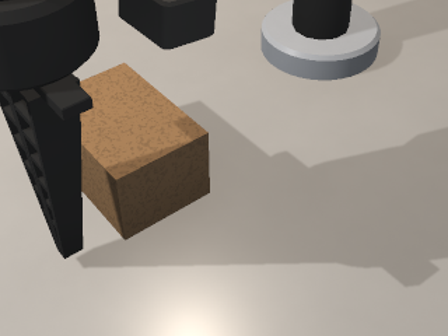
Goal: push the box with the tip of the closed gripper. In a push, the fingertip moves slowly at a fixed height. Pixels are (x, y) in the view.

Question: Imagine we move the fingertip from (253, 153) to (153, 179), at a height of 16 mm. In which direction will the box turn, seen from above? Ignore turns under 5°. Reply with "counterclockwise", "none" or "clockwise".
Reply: clockwise
